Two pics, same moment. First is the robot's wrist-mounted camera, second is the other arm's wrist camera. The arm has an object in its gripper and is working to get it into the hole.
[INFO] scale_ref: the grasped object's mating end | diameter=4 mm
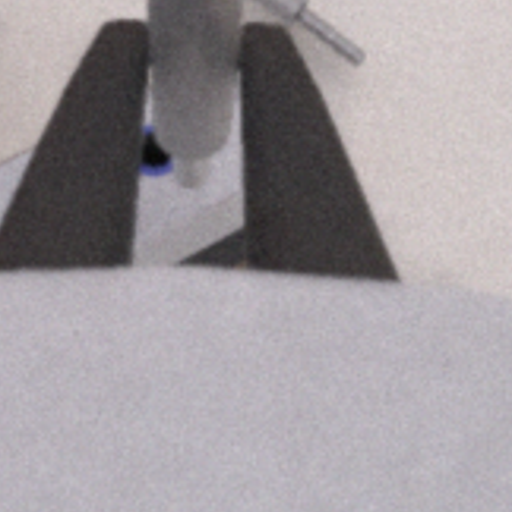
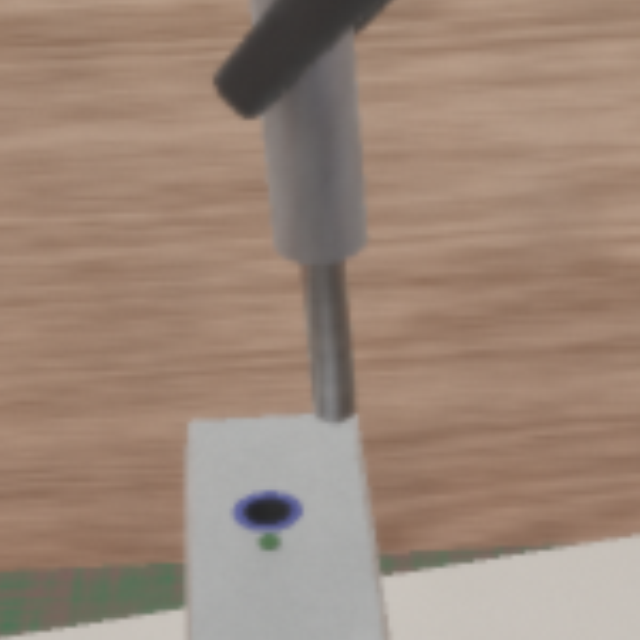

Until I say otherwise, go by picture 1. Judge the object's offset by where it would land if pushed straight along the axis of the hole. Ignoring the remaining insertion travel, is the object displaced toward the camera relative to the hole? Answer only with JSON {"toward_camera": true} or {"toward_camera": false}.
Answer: {"toward_camera": true}
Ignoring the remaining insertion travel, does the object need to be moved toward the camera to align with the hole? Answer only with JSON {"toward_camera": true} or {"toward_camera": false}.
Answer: {"toward_camera": false}
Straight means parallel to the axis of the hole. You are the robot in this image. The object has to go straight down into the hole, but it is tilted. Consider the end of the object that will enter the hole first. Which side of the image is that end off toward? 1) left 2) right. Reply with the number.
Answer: 2
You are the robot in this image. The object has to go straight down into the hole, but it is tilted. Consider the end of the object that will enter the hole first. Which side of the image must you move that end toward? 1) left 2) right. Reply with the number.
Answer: 1
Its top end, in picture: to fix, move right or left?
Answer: right
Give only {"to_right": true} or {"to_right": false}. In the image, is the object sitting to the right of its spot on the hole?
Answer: {"to_right": true}
